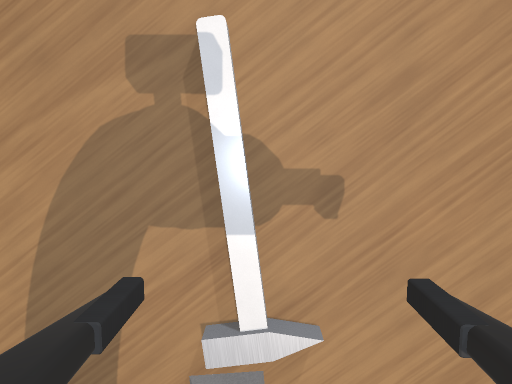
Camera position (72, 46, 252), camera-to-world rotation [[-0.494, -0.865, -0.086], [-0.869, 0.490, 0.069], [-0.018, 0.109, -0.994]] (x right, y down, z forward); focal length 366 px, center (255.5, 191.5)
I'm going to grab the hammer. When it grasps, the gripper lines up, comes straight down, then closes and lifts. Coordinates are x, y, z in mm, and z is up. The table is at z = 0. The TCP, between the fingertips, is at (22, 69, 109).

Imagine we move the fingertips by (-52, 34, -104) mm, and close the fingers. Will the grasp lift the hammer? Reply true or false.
true

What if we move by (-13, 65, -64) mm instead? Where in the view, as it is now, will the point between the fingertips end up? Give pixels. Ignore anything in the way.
(186, 319)

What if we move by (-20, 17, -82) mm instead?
(263, 280)

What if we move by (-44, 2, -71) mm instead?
(303, 308)

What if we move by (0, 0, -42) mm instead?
(272, 259)

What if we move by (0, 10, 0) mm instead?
(252, 301)

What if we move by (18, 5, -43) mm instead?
(247, 233)

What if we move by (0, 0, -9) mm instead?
(274, 282)
